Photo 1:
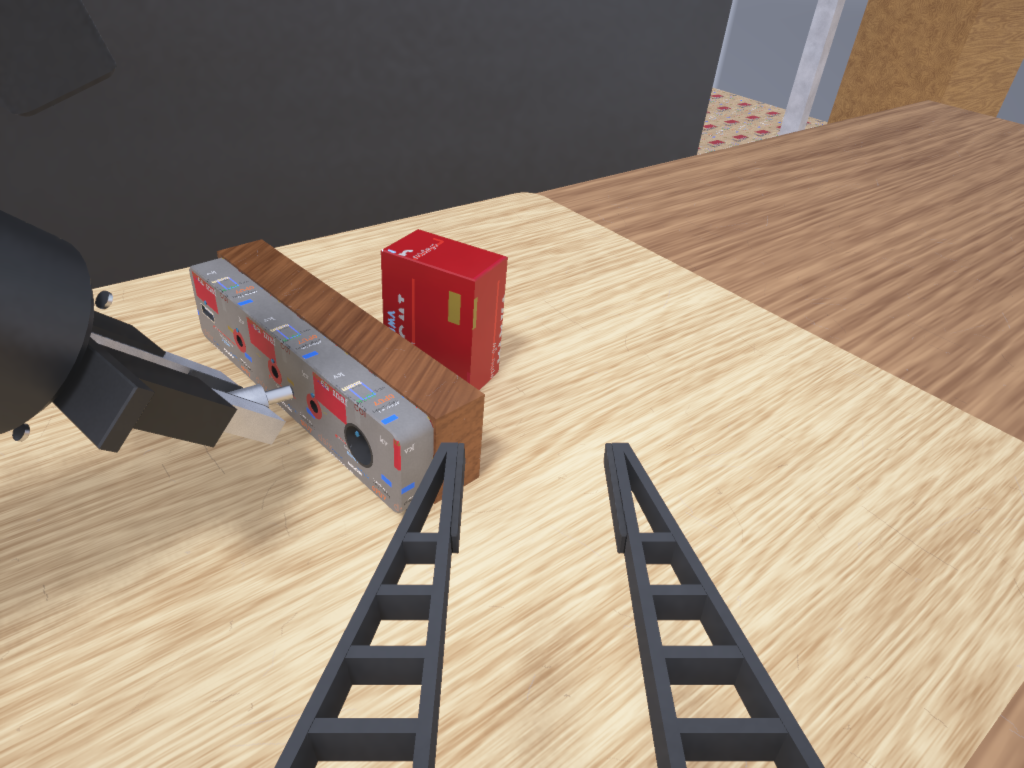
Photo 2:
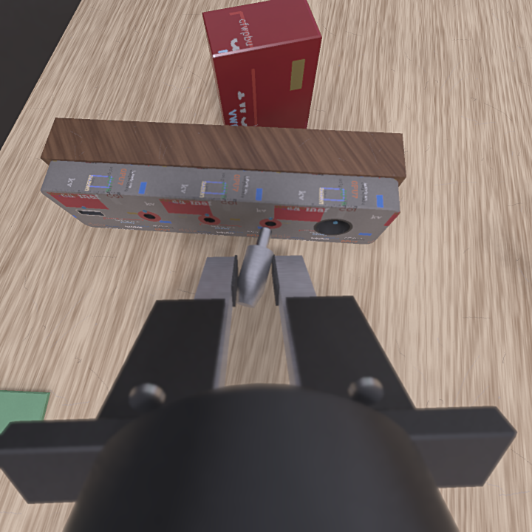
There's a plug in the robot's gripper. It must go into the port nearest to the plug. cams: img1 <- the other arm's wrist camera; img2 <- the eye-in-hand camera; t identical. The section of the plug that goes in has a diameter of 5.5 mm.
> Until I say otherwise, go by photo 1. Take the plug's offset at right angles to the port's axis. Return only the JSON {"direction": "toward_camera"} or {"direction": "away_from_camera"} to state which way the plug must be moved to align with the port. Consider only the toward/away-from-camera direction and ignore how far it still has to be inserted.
{"direction": "away_from_camera"}
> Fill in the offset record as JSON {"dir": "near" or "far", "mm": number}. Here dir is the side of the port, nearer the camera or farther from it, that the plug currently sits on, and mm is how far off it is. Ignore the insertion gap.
{"dir": "near", "mm": 6}
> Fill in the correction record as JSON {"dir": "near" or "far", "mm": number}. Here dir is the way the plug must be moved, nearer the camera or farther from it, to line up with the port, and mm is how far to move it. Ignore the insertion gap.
{"dir": "far", "mm": 6}
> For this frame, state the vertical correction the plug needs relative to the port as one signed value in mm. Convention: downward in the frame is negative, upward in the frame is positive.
-9 mm
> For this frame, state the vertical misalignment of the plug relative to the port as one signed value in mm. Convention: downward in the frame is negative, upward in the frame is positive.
+9 mm
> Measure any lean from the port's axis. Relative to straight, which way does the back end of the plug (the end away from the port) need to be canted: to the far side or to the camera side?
Camera side
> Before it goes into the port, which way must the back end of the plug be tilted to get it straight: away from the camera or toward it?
The back end must be tilted 7° toward the camera.
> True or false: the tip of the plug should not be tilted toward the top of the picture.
False
